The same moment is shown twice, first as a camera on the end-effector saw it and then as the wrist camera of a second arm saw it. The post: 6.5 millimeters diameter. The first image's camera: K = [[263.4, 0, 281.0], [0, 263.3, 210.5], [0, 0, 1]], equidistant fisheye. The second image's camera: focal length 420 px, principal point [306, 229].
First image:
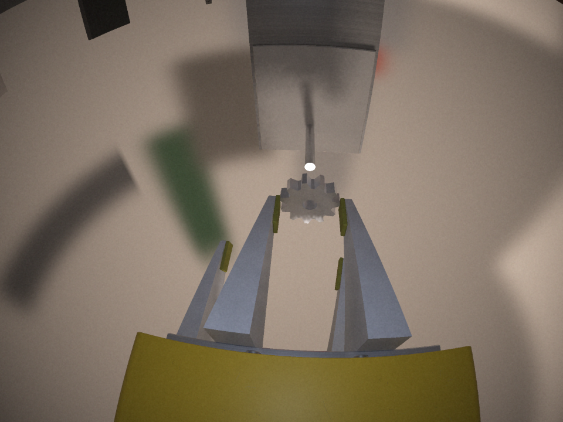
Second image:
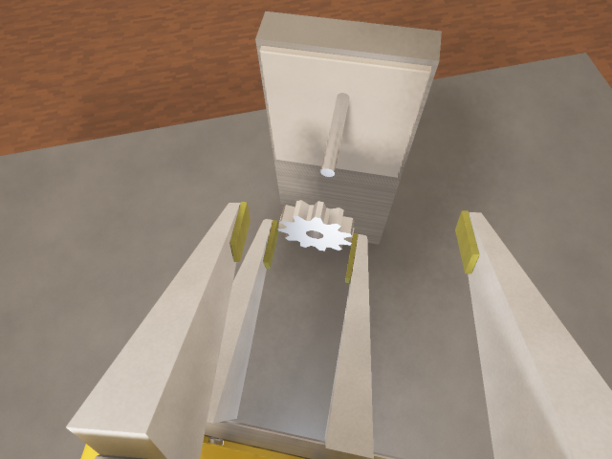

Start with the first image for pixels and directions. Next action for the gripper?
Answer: It's lined up and straight, so push it straight on.
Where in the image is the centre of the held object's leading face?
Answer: [309, 195]
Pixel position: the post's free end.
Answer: [310, 166]
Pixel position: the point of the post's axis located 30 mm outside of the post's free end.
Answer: [309, 202]
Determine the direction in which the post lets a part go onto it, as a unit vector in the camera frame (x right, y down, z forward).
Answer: [0.08, -0.76, 0.64]
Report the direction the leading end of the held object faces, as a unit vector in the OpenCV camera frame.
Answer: [0.08, -0.76, 0.64]
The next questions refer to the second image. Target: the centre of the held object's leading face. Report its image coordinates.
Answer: [317, 219]
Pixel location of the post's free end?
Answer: [327, 172]
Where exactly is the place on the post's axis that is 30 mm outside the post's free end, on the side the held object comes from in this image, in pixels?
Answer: [315, 230]
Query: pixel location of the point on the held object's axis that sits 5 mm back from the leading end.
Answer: [315, 229]
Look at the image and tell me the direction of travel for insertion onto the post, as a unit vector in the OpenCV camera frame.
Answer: [0.19, -0.88, 0.43]
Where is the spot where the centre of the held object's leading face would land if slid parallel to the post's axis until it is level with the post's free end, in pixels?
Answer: [327, 173]
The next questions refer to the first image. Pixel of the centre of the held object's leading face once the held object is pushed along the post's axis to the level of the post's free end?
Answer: [310, 166]
